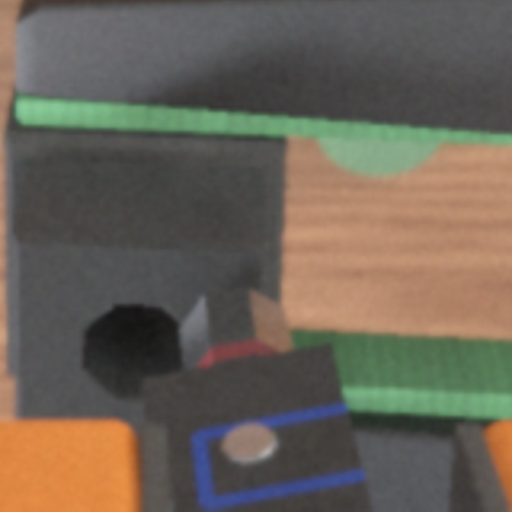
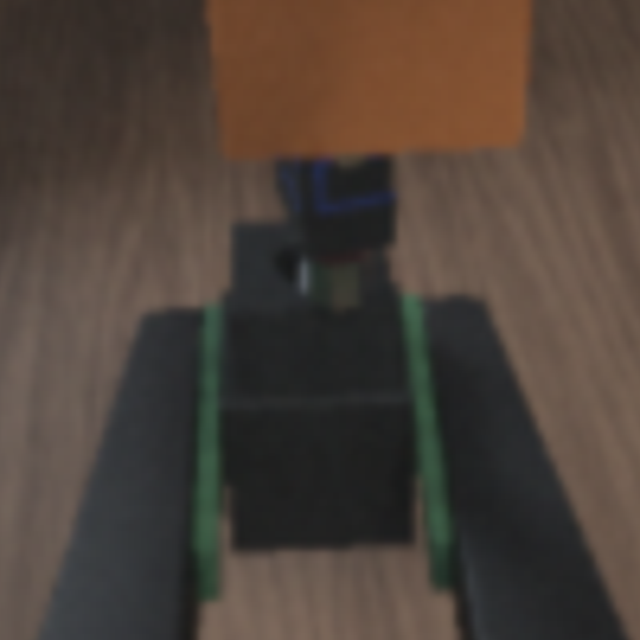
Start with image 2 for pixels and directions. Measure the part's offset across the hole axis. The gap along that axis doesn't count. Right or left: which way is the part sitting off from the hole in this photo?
right
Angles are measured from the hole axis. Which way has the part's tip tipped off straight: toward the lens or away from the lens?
Away from the lens, by 4°.
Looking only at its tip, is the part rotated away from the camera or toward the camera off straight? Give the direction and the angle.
Away from the camera, 4°
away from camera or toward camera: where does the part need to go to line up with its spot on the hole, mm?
away from camera, 5.5 mm
